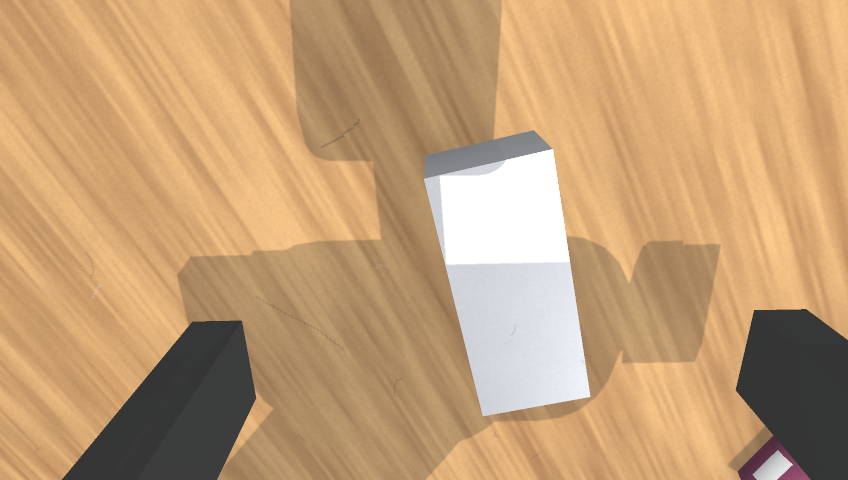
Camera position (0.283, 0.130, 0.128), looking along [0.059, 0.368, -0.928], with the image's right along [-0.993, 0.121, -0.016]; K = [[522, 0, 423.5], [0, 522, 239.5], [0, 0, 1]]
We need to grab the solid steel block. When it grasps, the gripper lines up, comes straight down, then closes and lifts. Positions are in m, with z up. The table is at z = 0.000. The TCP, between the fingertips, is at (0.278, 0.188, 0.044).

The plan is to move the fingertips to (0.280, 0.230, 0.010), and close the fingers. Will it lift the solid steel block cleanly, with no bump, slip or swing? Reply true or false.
false

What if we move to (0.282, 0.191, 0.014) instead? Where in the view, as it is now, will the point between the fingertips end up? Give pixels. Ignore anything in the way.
(463, 296)

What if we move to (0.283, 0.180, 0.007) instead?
(454, 243)
